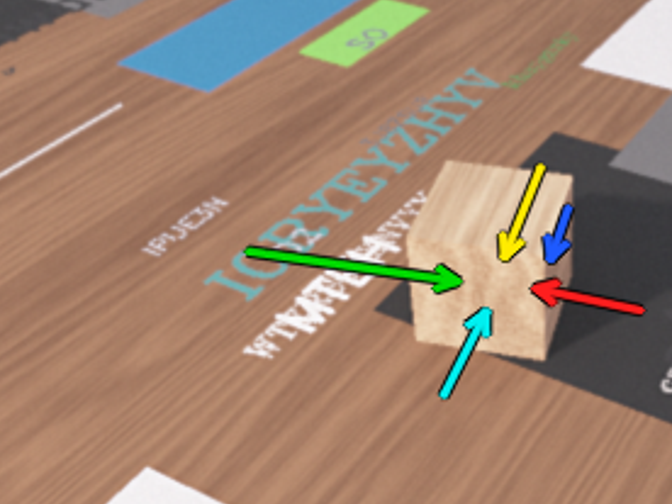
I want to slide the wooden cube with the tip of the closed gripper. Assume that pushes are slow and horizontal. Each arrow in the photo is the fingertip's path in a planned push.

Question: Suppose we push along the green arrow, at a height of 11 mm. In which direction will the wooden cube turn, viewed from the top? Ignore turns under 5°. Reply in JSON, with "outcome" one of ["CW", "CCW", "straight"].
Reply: {"outcome": "CCW"}

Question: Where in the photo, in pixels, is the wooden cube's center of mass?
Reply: [494, 258]

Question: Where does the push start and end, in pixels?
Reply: From [248, 251] to [457, 281]
